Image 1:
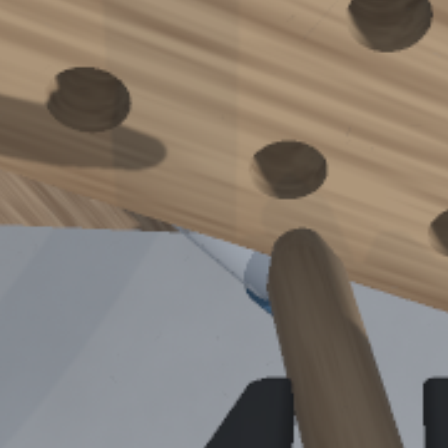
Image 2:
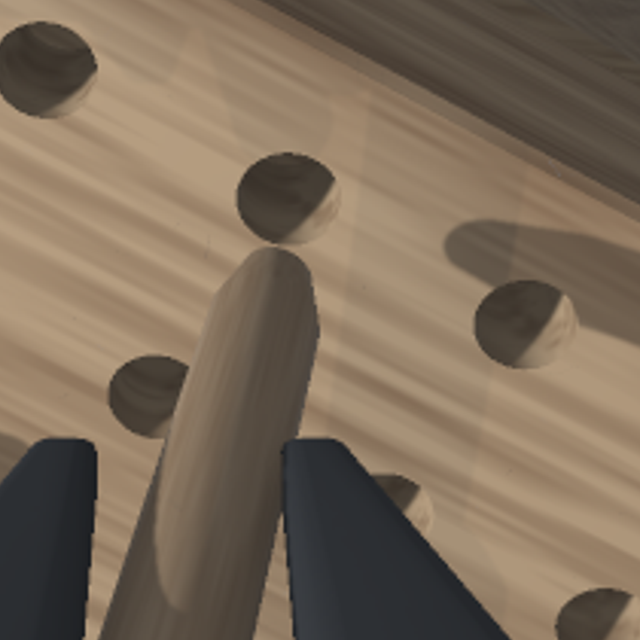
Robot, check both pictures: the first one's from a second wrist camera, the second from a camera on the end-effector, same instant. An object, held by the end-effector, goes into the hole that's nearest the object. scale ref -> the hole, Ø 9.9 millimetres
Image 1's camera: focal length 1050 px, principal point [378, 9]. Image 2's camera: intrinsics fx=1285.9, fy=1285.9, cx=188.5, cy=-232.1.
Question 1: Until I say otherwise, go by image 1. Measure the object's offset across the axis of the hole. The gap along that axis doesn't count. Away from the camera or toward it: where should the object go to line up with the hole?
Toward it

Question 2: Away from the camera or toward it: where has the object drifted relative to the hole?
Away from it

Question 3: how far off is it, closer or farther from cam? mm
farther, 1 mm

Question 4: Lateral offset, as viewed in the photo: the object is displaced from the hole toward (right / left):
Right

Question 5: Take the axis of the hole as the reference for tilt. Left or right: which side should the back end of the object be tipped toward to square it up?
Left

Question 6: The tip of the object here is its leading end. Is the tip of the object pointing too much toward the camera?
No
